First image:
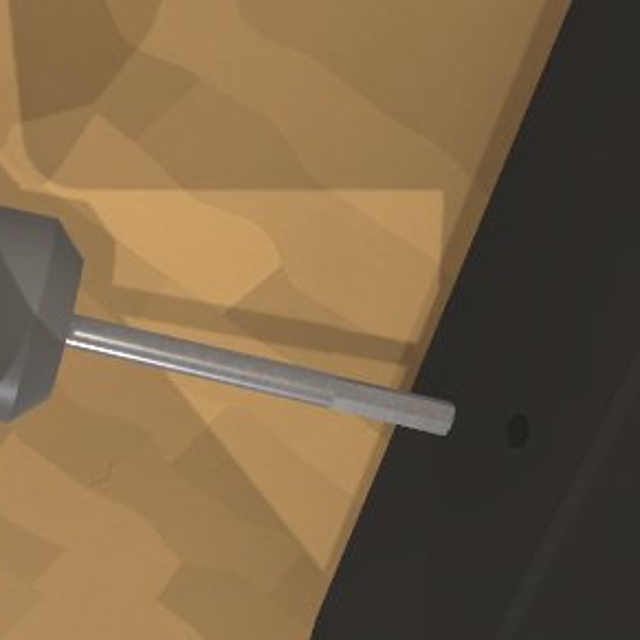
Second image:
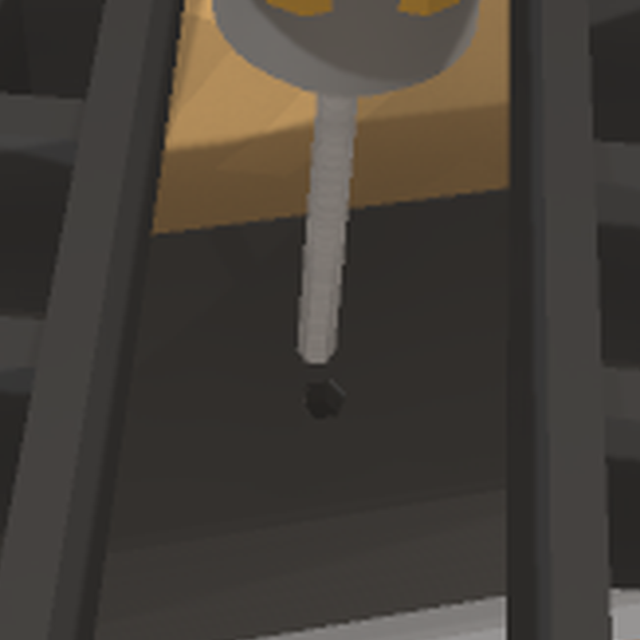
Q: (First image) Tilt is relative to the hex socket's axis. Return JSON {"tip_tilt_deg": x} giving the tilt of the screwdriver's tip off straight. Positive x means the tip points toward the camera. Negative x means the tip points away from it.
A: {"tip_tilt_deg": 12}
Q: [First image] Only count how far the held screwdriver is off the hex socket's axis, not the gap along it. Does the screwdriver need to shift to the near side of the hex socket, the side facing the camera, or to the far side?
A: near
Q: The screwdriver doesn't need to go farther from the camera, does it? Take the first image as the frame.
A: No, it doesn't.
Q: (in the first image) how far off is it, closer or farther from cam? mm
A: farther, 2.1 mm
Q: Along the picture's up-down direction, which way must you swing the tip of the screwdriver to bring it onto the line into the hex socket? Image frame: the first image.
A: Upward
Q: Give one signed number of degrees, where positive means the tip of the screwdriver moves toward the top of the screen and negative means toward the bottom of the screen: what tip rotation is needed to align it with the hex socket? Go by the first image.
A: 8
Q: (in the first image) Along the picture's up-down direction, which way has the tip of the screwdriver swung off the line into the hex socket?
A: Downward
